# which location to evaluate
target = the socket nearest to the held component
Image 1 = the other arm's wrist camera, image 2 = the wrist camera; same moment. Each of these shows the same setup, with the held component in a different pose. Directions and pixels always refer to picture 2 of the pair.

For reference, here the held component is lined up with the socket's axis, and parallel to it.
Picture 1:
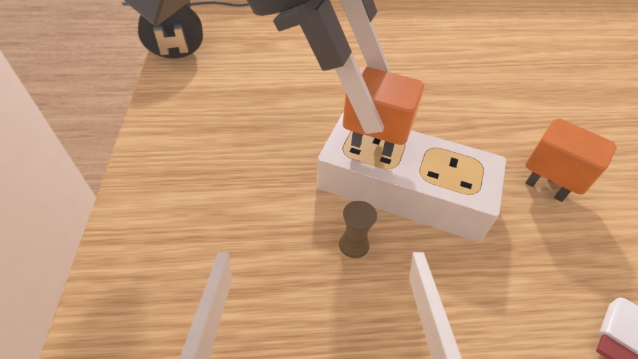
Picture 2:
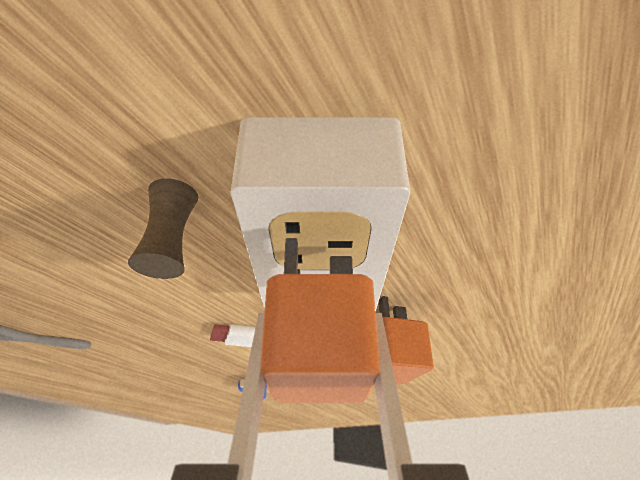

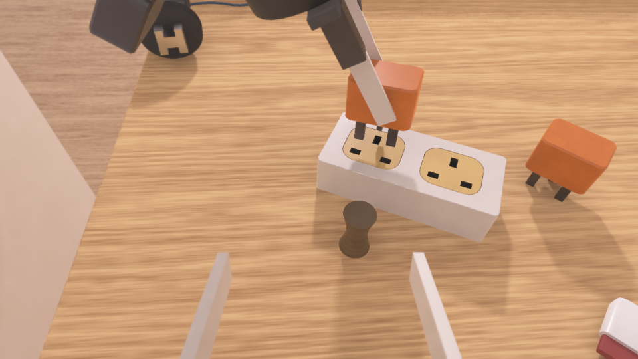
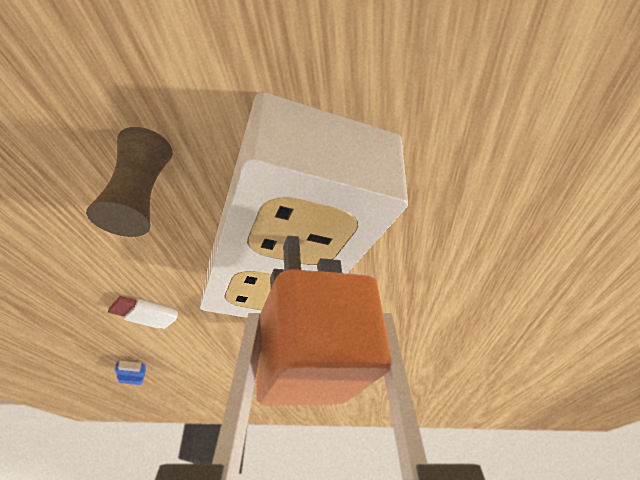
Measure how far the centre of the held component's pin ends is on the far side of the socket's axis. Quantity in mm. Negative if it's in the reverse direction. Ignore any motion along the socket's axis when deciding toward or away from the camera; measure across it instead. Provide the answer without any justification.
1.3

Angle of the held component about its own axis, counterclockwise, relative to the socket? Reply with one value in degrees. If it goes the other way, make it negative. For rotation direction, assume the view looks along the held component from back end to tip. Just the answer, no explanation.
3

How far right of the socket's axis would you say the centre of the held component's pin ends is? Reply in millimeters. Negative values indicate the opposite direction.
3.7

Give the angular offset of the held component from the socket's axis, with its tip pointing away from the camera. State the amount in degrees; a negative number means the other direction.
1
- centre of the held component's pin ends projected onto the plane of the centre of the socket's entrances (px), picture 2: (310, 237)

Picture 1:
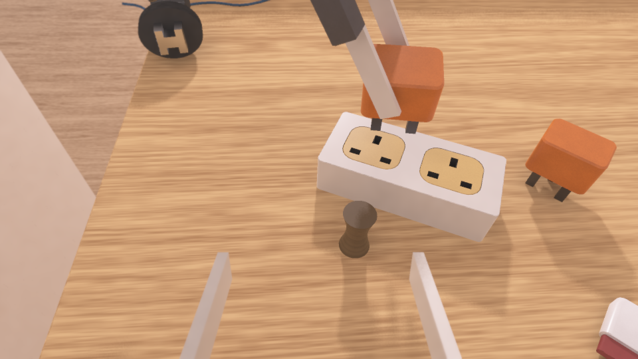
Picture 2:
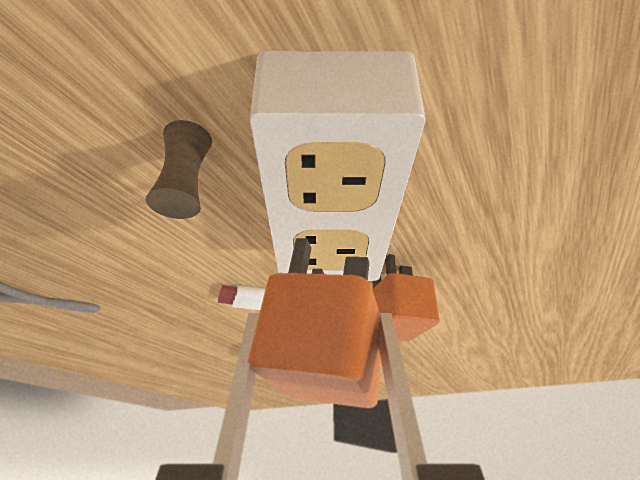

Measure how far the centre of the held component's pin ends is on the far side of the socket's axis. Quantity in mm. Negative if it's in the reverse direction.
8.6

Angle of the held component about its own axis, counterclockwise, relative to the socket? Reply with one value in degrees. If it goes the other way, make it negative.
14

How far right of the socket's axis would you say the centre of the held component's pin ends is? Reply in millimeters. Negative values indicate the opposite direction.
0.5

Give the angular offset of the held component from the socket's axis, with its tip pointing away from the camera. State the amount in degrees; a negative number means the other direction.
1
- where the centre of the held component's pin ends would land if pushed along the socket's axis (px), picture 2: (335, 194)

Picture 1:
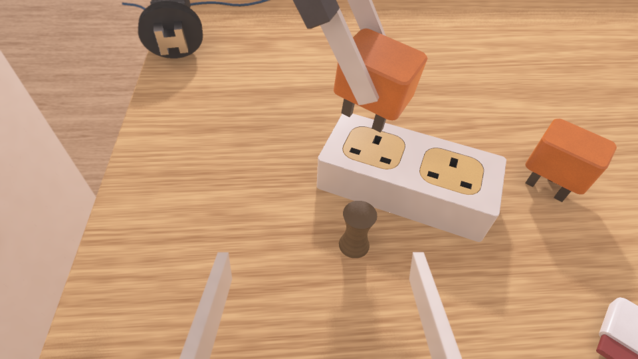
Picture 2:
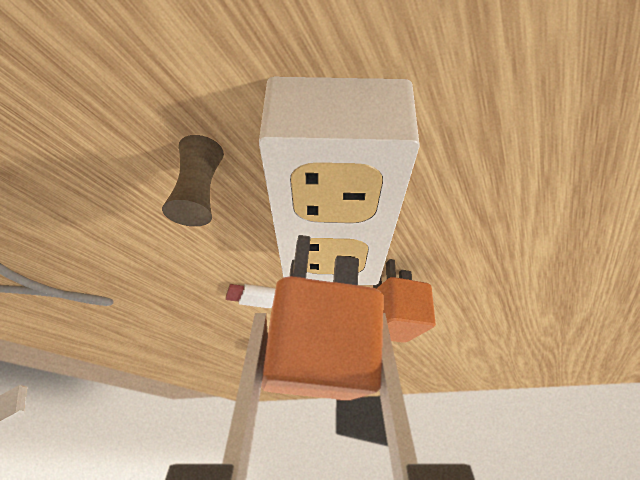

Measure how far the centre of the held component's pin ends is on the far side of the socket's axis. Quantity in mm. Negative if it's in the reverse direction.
-7.4

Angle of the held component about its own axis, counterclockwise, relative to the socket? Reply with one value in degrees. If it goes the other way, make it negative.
-9

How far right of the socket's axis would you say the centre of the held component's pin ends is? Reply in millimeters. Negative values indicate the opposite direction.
-3.1

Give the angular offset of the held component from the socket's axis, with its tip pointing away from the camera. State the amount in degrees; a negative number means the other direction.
-5
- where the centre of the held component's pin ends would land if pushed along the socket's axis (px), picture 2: (328, 184)
